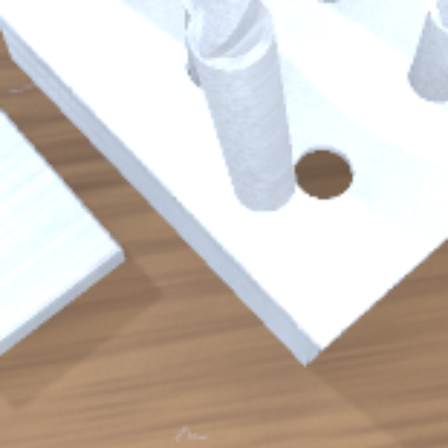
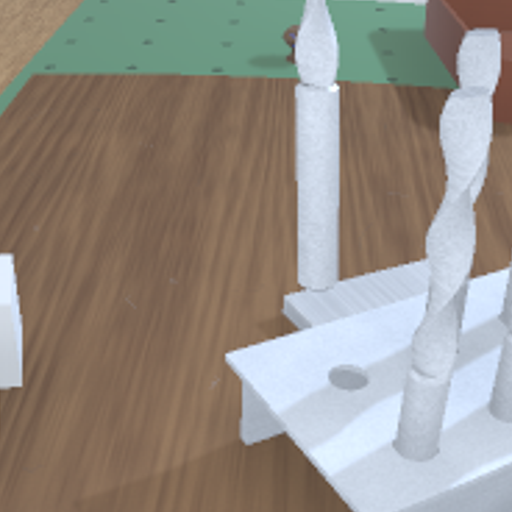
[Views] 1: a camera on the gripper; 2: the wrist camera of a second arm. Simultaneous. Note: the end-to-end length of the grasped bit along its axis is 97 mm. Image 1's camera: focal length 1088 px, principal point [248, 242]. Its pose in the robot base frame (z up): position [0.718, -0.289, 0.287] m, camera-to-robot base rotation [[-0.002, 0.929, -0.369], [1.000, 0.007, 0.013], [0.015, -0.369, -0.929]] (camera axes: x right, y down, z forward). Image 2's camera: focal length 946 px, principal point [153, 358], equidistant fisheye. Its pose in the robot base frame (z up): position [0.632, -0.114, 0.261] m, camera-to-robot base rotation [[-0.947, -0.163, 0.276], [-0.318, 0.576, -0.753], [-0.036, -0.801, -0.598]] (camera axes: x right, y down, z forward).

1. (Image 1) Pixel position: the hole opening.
[323, 172]
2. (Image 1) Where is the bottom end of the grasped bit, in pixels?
[264, 185]
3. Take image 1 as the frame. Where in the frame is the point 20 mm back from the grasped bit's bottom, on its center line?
[251, 125]
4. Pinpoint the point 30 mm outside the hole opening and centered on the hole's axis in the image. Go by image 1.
[342, 70]
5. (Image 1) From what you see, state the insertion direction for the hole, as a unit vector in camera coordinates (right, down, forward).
[-0.01, 0.37, 0.93]
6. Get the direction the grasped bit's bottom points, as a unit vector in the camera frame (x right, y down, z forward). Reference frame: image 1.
[0.09, 0.30, 0.95]
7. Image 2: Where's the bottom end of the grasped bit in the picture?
[317, 284]
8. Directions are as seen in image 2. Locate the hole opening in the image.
[348, 377]
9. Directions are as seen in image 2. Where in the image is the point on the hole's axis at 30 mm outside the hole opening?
[361, 256]
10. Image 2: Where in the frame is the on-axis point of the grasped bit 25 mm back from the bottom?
[318, 172]
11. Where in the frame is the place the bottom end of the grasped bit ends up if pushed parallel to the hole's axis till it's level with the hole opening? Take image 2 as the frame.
[313, 345]
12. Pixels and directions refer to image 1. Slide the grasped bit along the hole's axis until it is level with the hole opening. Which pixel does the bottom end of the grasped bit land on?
[261, 230]
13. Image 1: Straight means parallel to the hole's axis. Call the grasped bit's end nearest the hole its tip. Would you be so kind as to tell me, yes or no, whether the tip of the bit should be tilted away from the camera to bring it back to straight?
No
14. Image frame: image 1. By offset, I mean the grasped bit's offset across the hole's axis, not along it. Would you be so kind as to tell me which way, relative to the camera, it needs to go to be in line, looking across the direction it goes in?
Away from the camera
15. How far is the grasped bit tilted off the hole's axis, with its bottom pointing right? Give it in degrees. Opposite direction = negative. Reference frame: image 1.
6
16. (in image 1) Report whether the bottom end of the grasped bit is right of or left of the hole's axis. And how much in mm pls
8.1 mm left
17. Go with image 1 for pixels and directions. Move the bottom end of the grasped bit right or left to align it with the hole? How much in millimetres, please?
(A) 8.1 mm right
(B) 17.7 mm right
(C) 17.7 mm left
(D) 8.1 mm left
A
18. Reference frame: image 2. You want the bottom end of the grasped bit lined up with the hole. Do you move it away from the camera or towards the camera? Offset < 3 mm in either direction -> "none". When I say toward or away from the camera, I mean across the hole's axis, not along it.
towards
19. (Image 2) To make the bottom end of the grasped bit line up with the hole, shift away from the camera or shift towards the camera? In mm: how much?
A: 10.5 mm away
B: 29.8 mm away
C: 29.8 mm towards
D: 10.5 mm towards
D
